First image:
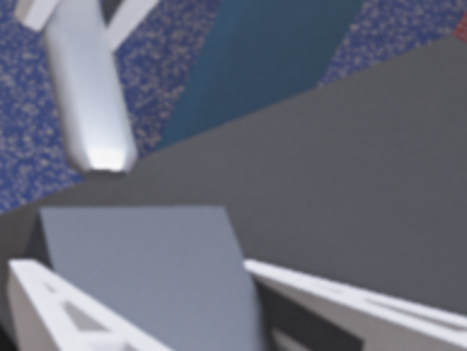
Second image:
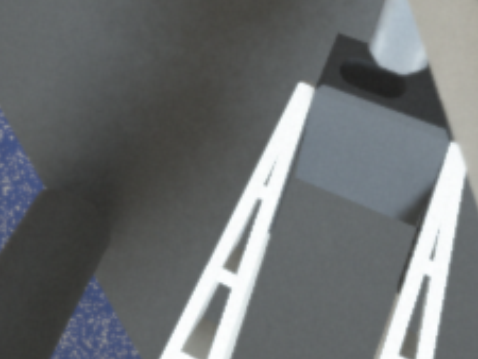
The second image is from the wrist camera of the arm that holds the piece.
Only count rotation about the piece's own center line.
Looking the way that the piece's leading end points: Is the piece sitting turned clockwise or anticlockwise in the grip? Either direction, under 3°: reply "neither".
clockwise
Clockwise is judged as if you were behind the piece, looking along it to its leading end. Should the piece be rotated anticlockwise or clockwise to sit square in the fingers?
anticlockwise
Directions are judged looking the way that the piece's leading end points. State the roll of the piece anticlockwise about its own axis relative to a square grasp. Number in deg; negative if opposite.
-25
